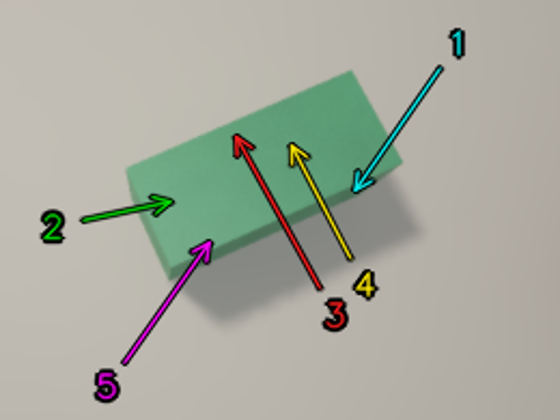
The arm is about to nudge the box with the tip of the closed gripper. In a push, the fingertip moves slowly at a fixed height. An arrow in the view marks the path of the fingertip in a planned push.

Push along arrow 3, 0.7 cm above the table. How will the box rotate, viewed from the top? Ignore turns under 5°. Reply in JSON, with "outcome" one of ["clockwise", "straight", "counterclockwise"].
{"outcome": "counterclockwise"}
